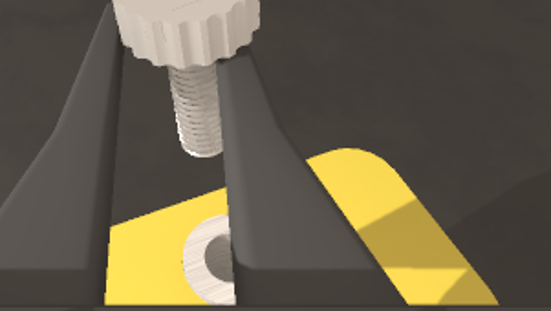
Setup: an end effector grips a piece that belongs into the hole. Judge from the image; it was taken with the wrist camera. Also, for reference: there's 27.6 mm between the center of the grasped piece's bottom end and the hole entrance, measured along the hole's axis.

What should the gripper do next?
Swing the piece's top 5 degrees to the right, pivoting on its leading end. Shift the piece 5.9 mm to the right and 8.6 mm nearer to the camera. Then guide it straight in.
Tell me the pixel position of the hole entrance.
(230, 257)
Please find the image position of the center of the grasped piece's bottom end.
(205, 138)
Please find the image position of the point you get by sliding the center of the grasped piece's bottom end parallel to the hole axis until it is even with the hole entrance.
(204, 219)
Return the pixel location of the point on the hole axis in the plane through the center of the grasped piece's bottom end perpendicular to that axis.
(235, 177)
